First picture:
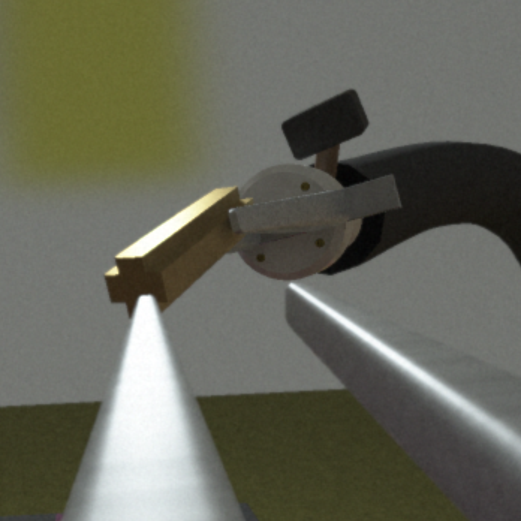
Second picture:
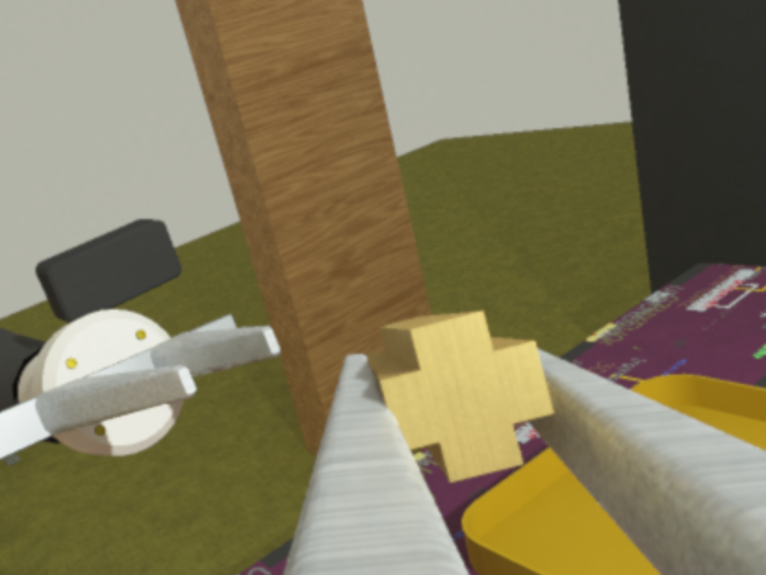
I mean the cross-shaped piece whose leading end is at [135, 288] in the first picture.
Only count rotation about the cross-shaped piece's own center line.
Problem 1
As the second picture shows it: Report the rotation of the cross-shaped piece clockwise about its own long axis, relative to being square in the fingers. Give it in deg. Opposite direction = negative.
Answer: -9.7
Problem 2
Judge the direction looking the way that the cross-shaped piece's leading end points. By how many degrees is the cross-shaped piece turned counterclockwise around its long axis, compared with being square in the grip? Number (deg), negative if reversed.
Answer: 9.7
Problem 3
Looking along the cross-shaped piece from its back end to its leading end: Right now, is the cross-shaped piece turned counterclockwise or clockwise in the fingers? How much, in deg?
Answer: Counterclockwise, 9.7°
